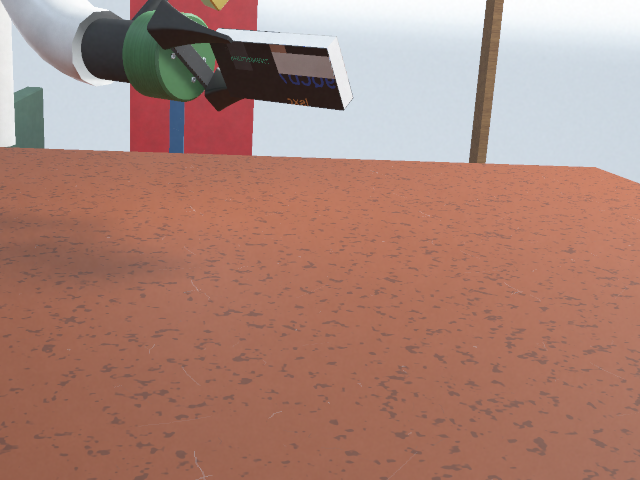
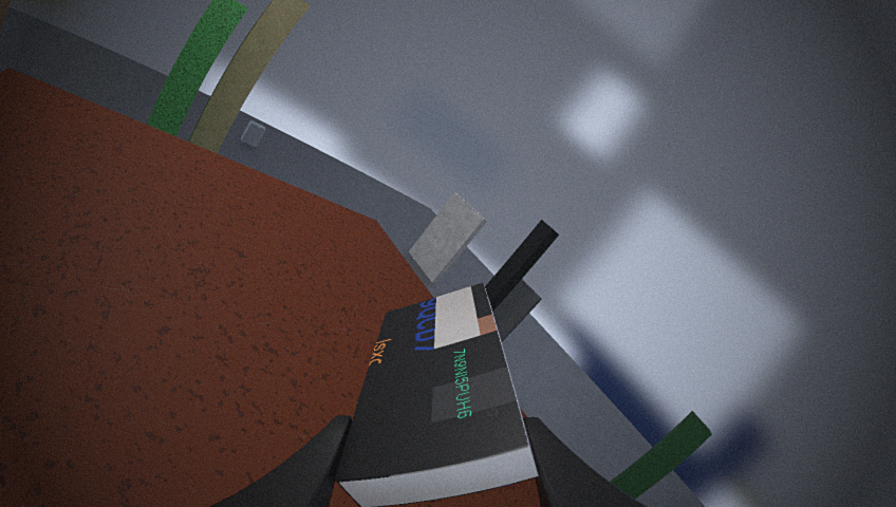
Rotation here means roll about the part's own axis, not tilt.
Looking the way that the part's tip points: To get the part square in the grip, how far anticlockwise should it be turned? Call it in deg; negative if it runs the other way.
-18.6
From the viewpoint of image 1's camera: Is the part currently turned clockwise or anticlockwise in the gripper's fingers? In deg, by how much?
18.6 degrees clockwise
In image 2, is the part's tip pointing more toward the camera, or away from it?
away
